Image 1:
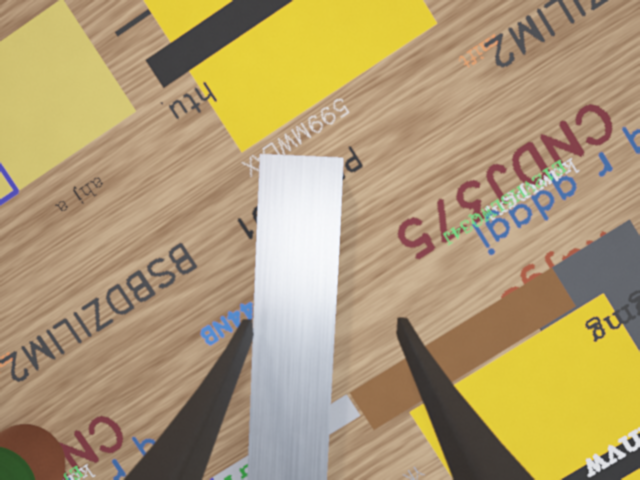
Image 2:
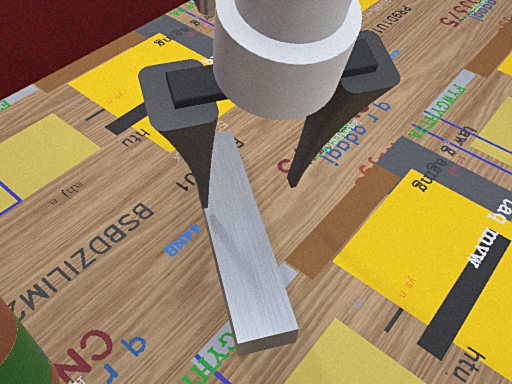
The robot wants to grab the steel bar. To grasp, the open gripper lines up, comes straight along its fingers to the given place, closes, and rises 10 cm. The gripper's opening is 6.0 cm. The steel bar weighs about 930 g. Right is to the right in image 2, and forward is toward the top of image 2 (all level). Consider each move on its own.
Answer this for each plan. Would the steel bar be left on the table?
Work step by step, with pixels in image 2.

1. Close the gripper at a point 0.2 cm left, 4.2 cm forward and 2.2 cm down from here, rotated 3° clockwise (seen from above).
Open fingertips: (208, 176) and (282, 162)
Their height above the table: 0.5 cm
Way in: a finger hits the steel bar at (206, 171).
Answer: Yes

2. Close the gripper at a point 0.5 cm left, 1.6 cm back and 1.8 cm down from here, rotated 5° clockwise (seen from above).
Open fingertips: (198, 232) and (282, 218)
Their height above the table: 0.9 cm
Way in: clear.
The fingers overlap it by 1.2 cm from their tips.
Width at the pads: 3.6 cm
Once gripped, the pads press on it head-on.
Weight: about 930 g
Center of mass: (234, 226)
The pads can hold that.
Answer: No

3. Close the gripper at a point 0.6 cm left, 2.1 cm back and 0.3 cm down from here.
Open fingertips: (194, 229) and (280, 208)
Their height above the table: 2.3 cm
Way in: clear.
Between the pads: nothing. They close 0.3 cm short of it.
Answer: Yes

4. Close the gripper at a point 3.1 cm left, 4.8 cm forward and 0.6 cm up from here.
Open fingertips: (168, 145) and (246, 129)
Their height above the table: 3.2 cm
Way in: clear.
Between the pads: nothing. They close 1.2 cm short of it.
Answer: Yes

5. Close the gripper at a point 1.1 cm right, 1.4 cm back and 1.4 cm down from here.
Open fingertips: (222, 230) and (303, 210)
Their height above the table: 1.3 cm
Way in: a finger hits the steel bar at (223, 232).
Answer: Yes
